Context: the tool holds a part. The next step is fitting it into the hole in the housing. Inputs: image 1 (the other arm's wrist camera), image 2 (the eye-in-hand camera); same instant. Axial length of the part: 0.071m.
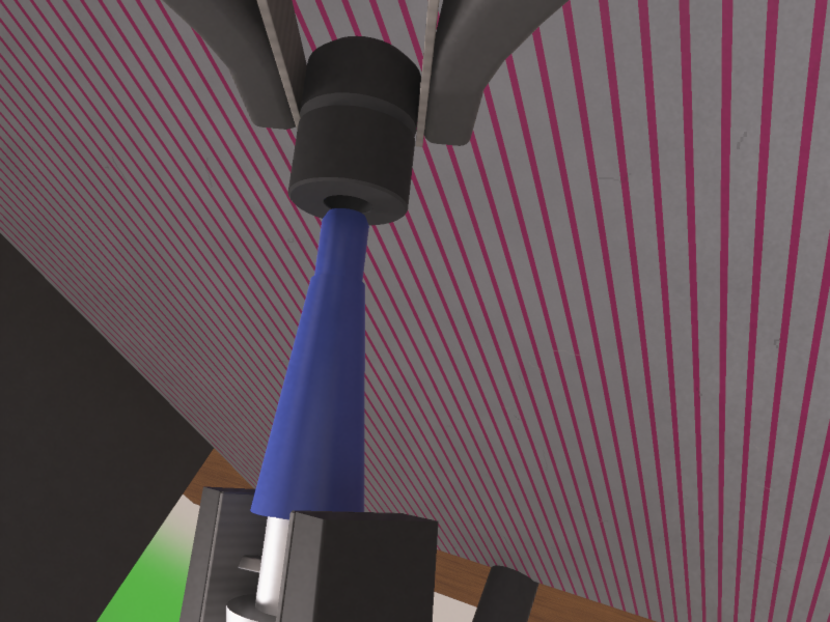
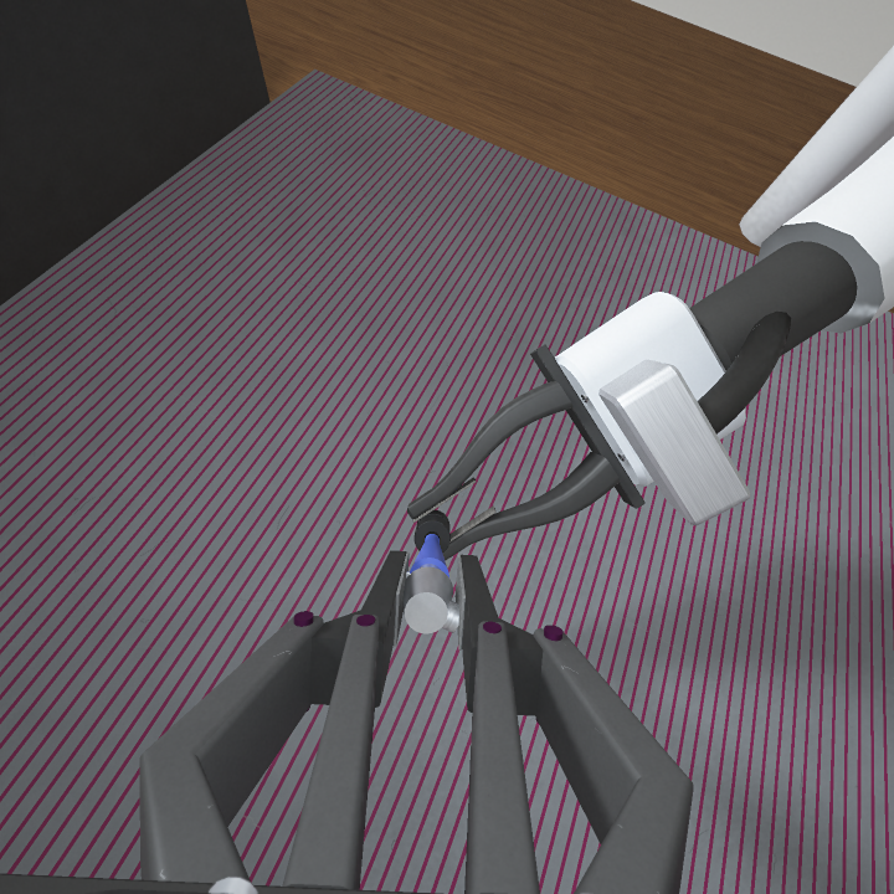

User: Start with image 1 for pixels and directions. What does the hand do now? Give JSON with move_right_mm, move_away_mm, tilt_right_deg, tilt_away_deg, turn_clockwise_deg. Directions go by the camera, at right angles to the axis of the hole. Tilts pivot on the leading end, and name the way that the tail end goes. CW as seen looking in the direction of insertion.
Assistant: {"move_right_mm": 0.0, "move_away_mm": 0.0, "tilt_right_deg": 0, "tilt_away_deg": 0, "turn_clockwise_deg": 0}
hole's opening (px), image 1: (348, 205)
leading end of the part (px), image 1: (346, 215)
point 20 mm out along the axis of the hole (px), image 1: (331, 334)
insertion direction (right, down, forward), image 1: [0.10, -0.97, 0.21]
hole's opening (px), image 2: (432, 538)
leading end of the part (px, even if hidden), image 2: (432, 539)
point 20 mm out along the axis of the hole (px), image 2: (431, 553)
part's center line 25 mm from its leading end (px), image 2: (430, 558)
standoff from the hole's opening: 1.7 mm
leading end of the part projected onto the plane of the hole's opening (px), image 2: (432, 538)
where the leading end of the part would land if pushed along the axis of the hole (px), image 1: (348, 205)
